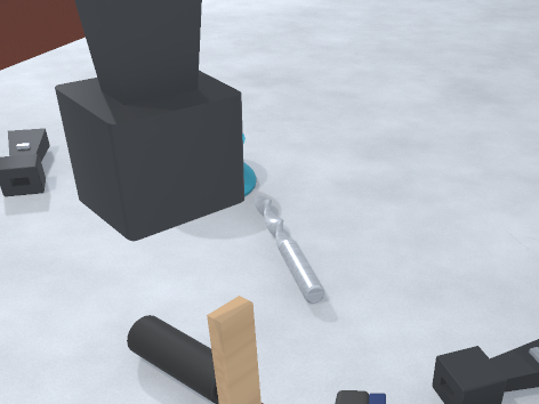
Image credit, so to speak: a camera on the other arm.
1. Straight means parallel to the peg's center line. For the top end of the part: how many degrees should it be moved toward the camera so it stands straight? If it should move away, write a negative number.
-3°
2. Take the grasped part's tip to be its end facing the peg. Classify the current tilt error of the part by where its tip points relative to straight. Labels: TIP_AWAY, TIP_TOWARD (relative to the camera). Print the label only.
TIP_AWAY
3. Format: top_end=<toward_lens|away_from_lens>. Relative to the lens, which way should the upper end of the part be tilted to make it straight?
top_end=away_from_lens
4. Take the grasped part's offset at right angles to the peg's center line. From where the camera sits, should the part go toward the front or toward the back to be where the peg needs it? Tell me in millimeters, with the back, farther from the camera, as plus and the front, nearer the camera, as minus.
+6.8 mm
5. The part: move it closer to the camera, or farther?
Farther
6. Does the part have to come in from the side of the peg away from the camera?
No
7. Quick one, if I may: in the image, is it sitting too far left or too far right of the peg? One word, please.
left
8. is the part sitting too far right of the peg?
no
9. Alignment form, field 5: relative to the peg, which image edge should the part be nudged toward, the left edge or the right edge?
Right edge
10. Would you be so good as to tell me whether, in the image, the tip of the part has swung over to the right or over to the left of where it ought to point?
It has swung 2° over to the left.
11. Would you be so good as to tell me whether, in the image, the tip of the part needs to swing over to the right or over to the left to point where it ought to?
It needs to swing 2° over to the right.
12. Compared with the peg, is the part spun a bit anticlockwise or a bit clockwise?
clockwise
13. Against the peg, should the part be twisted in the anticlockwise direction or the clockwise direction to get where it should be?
anticlockwise
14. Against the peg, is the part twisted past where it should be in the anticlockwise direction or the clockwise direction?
clockwise
